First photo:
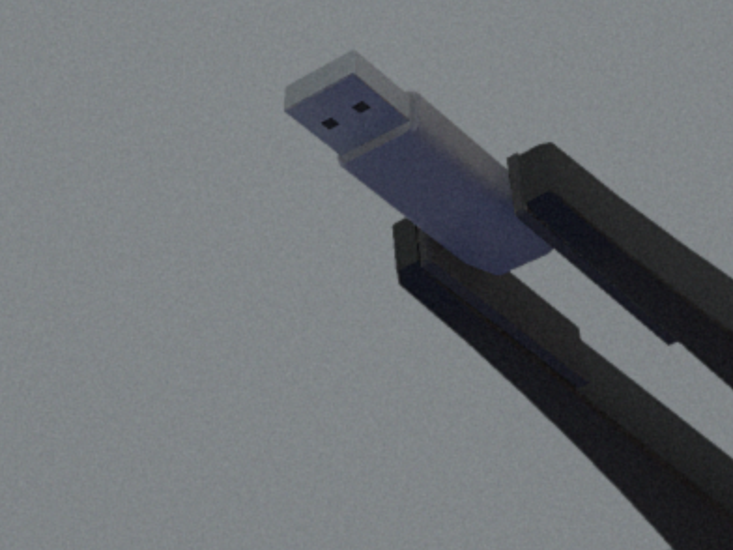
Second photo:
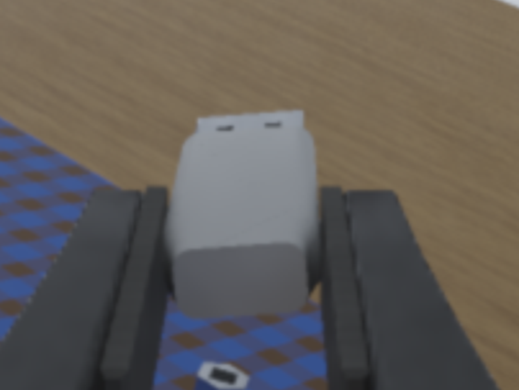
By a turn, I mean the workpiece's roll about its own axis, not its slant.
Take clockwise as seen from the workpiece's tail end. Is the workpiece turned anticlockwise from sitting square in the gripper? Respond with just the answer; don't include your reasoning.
yes
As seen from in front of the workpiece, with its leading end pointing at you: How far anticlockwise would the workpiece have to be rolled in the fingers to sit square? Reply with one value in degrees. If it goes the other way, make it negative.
5
